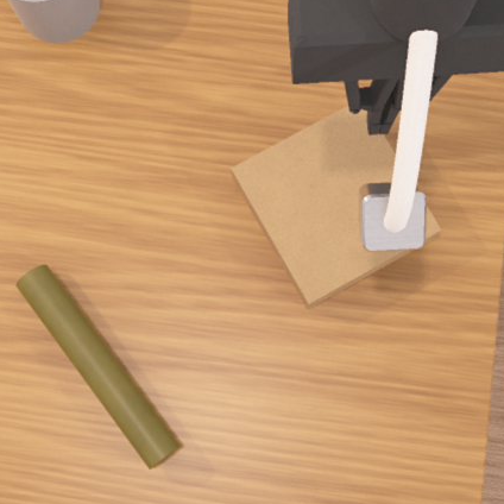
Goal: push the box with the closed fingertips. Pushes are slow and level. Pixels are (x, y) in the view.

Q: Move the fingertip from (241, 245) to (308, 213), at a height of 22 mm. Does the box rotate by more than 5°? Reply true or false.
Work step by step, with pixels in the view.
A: In the view, it goes mostly right.
The center of mass is at (334, 203).
The push's line passes through the center of mass.
Pushing right, through the center of mass, slides it with almost no turn.
Answer: false
